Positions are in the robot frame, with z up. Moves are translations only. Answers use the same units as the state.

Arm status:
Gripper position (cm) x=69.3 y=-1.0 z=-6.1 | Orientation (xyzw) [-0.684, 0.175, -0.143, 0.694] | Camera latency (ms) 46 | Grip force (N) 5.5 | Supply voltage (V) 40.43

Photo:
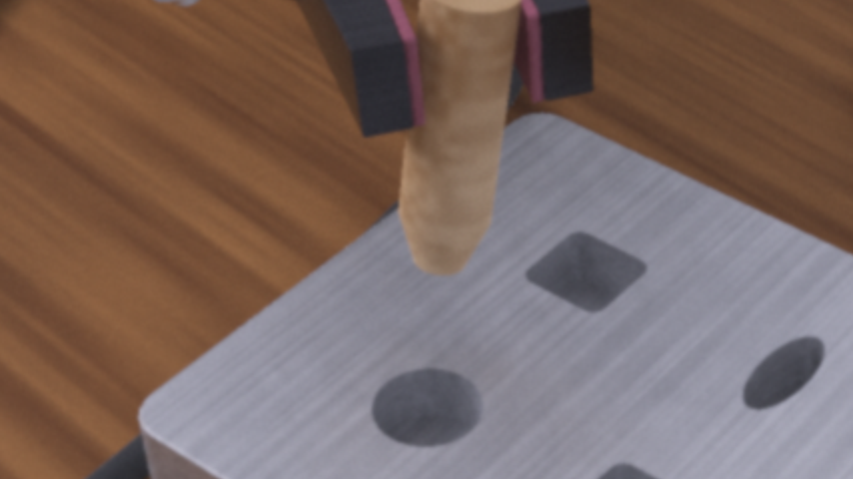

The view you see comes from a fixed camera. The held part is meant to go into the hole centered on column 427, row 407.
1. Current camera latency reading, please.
46 ms
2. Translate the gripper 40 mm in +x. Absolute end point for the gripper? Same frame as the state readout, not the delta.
x=73.3 y=-1.0 z=-6.1
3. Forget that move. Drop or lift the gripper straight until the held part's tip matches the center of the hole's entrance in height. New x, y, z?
x=69.3 y=-1.0 z=-7.0
